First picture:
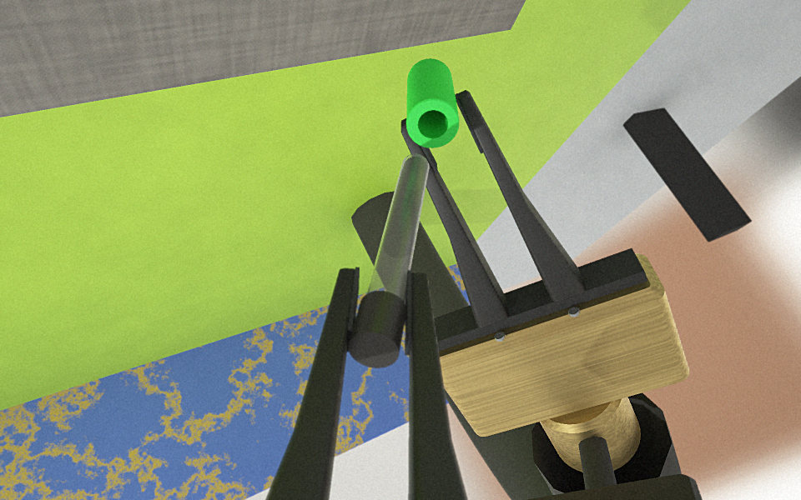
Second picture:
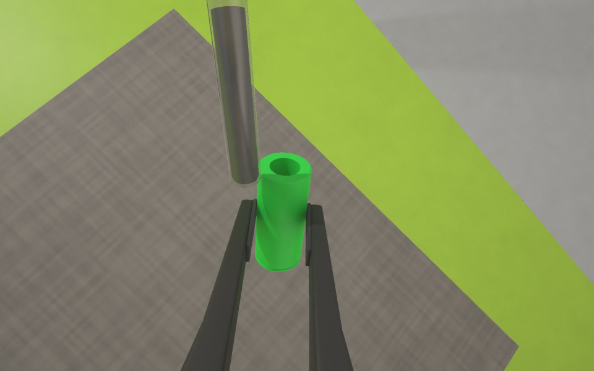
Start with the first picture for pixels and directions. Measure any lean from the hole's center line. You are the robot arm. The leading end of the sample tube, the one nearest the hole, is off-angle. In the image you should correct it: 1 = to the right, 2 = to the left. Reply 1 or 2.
2
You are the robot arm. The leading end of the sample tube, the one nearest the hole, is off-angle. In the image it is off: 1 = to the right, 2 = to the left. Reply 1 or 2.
1
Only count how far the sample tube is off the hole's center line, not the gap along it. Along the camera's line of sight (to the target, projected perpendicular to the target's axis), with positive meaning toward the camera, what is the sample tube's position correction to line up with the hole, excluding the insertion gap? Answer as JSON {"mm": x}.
{"mm": 14.2}
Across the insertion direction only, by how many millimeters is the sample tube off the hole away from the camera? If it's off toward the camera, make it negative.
+14.2 mm
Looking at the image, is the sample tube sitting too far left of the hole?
Yes
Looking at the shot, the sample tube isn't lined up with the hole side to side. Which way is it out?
Left
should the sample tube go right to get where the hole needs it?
yes
